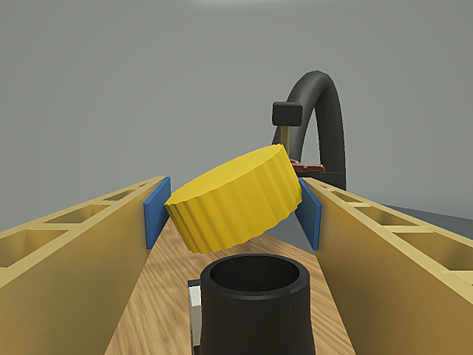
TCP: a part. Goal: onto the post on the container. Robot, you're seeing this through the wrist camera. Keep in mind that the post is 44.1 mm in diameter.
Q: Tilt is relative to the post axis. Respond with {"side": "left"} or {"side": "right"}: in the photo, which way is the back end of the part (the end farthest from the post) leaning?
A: {"side": "left"}

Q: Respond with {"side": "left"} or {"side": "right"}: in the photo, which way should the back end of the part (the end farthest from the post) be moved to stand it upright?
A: {"side": "right"}

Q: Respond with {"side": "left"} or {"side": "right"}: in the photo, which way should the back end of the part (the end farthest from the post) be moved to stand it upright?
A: {"side": "right"}

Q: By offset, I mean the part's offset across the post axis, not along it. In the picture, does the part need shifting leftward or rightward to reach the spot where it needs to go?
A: It needs shifting rightward.

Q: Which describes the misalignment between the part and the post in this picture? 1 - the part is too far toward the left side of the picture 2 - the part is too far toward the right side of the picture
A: 1

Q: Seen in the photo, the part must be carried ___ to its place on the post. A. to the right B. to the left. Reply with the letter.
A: A

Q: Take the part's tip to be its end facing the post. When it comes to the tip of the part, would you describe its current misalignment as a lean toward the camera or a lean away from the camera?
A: Away

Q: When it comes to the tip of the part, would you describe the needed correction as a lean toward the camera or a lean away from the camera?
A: Toward

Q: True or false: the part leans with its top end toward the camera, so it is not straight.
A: True
